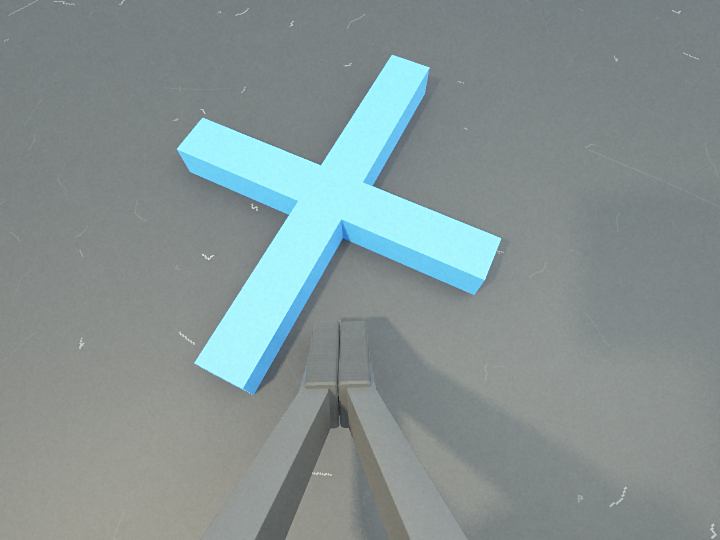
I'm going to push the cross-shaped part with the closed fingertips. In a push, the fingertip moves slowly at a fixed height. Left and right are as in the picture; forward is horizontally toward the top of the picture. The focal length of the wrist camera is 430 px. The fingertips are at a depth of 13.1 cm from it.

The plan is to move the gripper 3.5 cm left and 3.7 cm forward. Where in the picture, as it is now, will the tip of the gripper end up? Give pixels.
[238, 234]

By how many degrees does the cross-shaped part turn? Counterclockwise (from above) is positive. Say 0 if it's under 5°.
-30
